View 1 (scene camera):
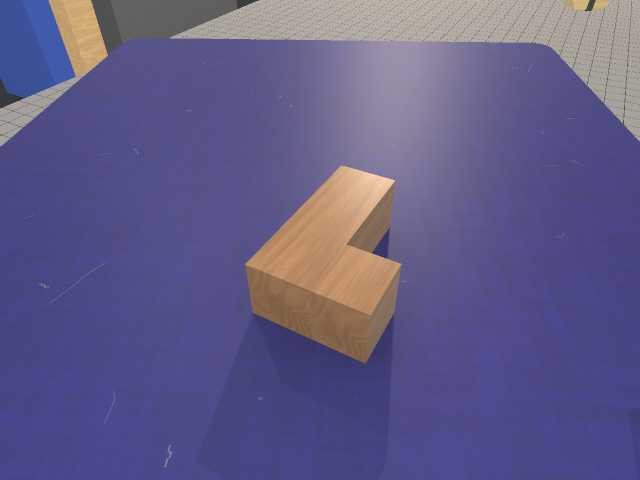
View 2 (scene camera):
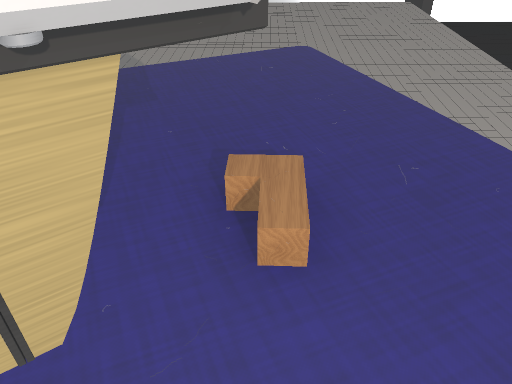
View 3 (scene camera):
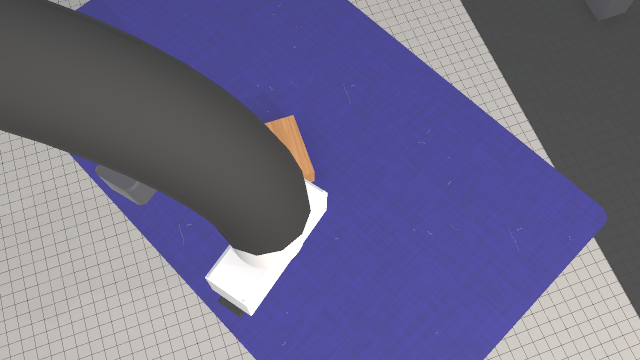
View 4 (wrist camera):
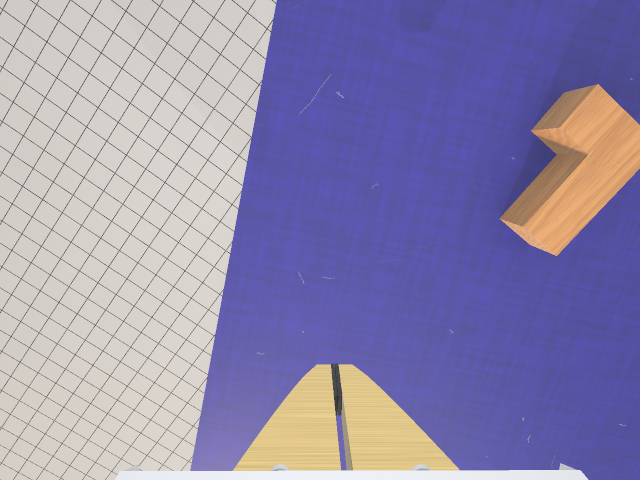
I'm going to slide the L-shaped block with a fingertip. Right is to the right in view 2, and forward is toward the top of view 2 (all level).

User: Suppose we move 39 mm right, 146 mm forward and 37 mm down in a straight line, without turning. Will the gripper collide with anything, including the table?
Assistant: No
